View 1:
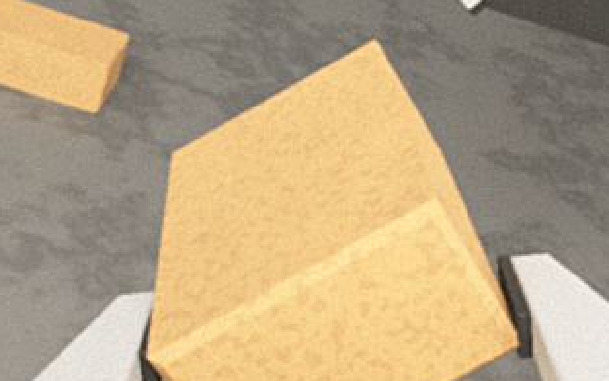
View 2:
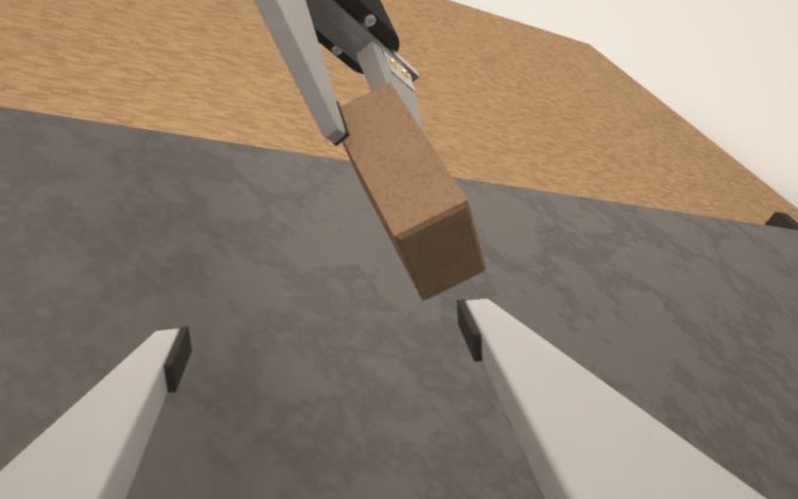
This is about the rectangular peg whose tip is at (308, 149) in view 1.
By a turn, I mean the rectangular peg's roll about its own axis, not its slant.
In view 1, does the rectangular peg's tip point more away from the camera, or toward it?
away
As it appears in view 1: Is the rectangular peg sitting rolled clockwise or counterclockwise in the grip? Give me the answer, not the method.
counterclockwise
